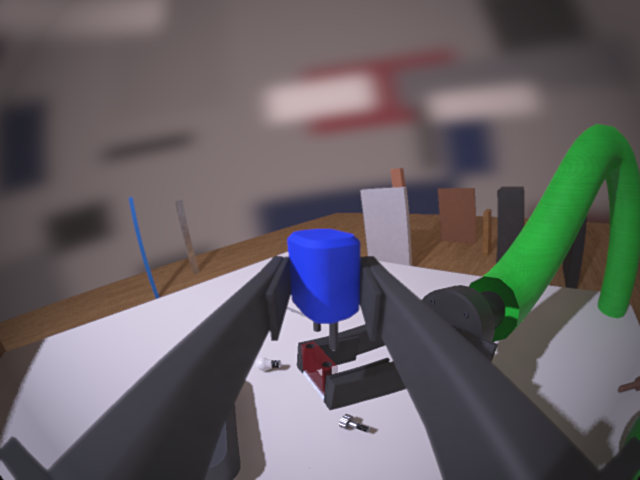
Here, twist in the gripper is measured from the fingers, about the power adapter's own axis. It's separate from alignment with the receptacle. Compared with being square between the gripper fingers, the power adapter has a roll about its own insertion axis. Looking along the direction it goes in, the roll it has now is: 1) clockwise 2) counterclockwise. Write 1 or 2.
2
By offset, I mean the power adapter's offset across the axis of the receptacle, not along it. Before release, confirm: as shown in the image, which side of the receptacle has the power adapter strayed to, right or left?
Right
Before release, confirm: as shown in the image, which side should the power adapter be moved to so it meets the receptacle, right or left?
Left
